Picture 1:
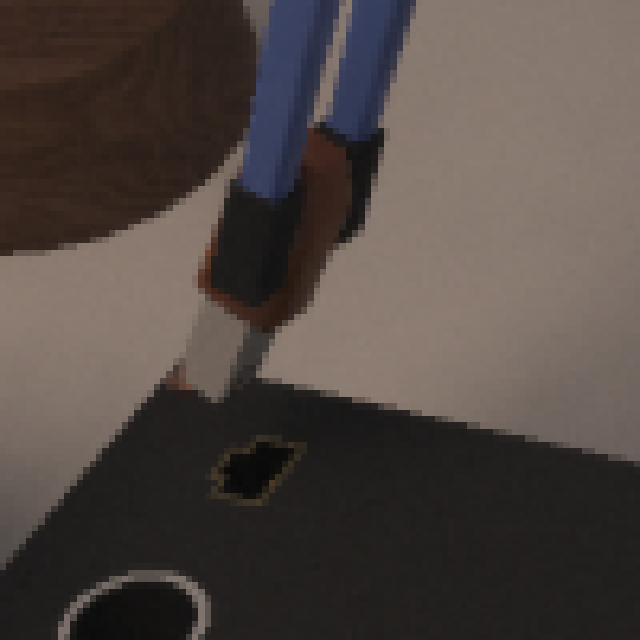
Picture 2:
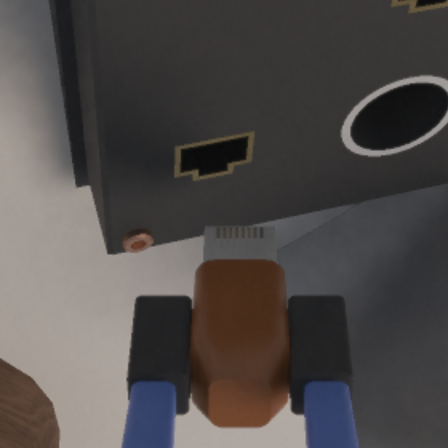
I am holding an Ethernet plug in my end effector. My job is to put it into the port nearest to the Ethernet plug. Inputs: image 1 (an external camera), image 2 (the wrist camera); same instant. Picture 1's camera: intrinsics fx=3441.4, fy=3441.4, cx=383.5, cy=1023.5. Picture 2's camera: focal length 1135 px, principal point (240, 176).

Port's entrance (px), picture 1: (258, 470)
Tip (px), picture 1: (219, 376)
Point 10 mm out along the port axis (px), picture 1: (243, 417)
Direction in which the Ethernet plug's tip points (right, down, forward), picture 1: [-0.33, 0.63, 0.70]
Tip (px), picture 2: (240, 242)
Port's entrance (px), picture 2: (214, 154)
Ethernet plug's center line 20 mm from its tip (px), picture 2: (240, 314)
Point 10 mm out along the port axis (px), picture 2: (229, 201)
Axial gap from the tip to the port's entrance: 16.9 mm
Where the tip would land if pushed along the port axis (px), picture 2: (213, 162)
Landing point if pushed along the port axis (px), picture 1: (245, 467)
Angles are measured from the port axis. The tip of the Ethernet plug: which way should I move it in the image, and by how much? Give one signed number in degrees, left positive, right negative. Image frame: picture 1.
-30°
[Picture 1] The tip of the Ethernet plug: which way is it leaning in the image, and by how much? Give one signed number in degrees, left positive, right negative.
30°
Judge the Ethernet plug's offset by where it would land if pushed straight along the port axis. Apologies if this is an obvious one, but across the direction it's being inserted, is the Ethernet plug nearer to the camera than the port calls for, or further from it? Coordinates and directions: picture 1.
further
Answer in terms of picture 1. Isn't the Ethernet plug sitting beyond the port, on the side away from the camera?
Yes
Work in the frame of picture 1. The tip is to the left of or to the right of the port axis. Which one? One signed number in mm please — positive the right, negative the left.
-1.6
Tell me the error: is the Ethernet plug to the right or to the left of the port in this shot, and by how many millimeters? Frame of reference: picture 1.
To the left, 1.6 millimeters
